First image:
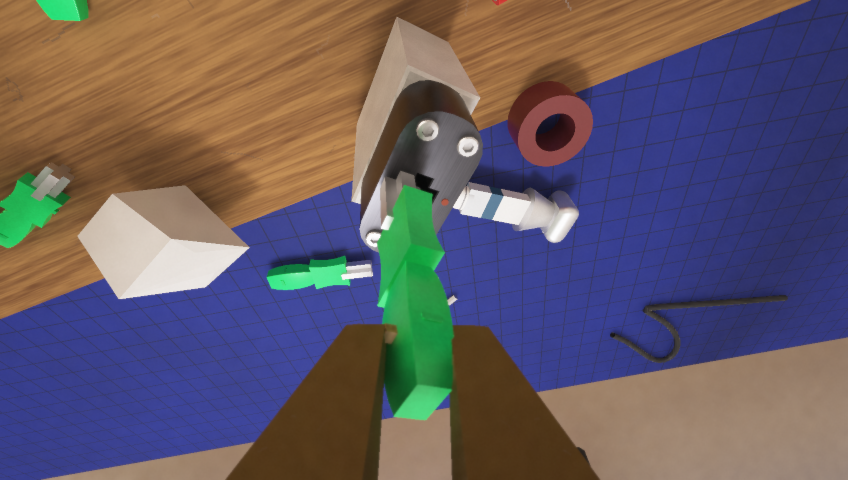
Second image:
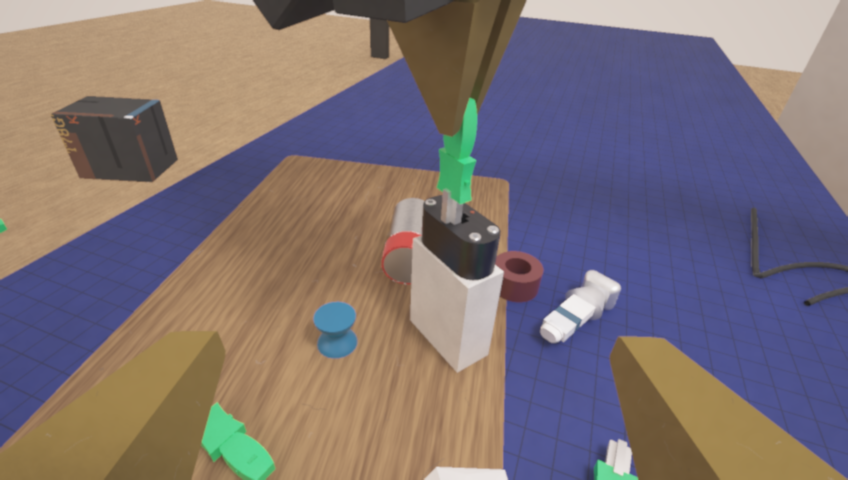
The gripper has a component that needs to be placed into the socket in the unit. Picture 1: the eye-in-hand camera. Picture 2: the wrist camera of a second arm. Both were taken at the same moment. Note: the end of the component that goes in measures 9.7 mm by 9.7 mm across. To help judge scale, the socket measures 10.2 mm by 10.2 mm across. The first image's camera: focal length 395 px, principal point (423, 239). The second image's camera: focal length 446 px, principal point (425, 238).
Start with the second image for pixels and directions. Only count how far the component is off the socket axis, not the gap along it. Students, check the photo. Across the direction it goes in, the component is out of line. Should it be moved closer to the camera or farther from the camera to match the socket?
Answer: Farther
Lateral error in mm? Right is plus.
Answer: -3.8 mm
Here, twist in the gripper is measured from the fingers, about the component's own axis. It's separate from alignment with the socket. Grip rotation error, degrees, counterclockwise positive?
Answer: -23°
